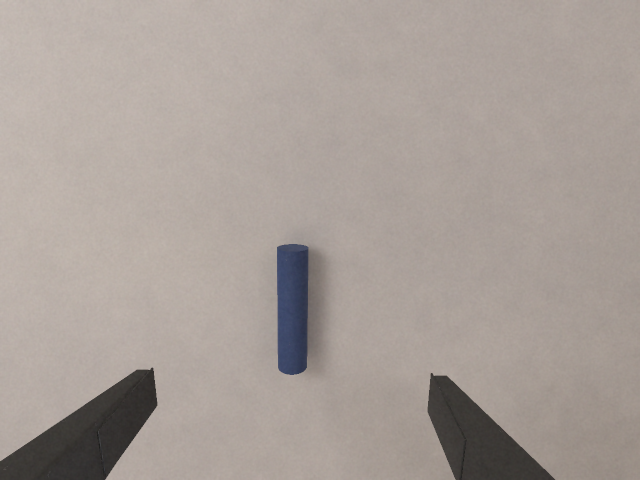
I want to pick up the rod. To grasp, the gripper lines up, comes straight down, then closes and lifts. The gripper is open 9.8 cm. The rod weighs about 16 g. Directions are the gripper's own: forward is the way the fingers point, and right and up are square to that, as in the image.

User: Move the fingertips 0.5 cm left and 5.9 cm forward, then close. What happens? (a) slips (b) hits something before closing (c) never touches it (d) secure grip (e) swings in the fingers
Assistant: c

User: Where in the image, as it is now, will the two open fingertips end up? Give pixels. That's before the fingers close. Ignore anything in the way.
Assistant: [202, 314] and [385, 317]
